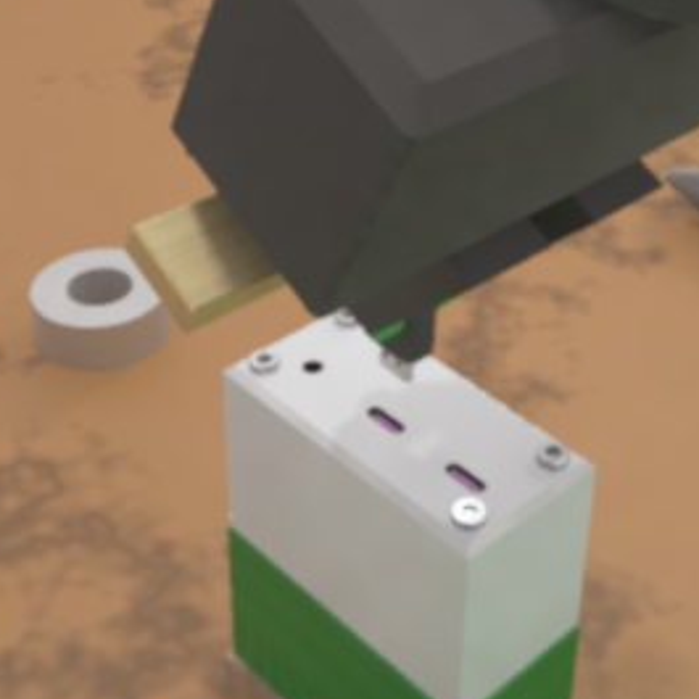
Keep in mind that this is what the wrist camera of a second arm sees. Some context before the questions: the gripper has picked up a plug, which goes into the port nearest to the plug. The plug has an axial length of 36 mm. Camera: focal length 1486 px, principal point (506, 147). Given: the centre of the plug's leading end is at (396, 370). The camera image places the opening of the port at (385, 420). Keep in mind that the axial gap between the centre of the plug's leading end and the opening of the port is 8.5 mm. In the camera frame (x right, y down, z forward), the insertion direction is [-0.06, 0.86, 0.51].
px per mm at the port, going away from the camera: 3.7
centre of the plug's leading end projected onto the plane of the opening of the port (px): (395, 407)
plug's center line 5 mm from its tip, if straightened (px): (396, 348)

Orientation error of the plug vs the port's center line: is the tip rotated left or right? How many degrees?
1.7° left

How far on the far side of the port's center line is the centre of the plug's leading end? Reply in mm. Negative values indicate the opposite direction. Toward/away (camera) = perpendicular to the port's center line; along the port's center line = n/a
3

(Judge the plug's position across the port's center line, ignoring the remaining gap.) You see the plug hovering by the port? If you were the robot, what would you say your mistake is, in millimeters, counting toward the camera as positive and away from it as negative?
-3 mm
